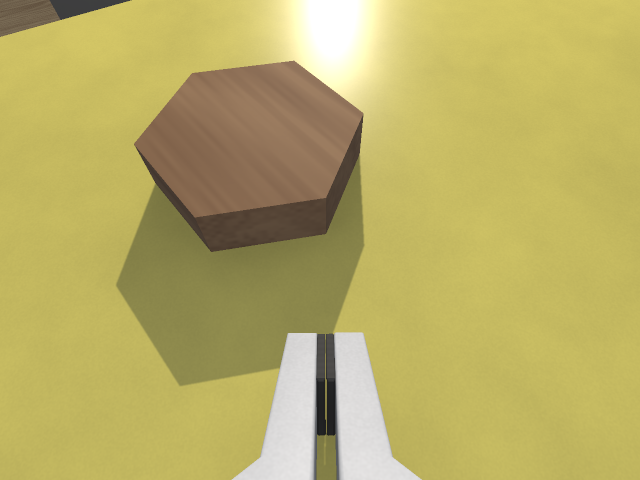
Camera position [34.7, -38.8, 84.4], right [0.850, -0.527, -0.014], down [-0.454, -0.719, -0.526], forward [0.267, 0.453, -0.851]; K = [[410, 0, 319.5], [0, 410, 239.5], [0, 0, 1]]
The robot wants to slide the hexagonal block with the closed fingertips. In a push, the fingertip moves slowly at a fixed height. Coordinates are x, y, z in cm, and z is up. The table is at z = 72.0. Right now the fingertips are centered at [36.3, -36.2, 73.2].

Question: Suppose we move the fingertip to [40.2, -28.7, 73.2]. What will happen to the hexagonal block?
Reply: It slides, and turns counterclockwise by about 25° (seen from above).

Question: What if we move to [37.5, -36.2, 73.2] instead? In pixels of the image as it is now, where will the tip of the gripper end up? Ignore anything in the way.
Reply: [361, 336]

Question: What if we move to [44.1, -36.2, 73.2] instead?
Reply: [530, 230]
